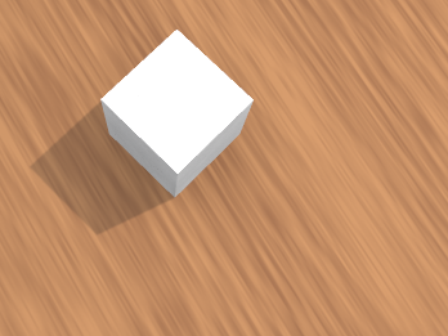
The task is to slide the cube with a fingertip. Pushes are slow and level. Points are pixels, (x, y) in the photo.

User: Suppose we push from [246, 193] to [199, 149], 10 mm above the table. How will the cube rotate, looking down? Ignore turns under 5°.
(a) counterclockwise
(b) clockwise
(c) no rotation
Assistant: c
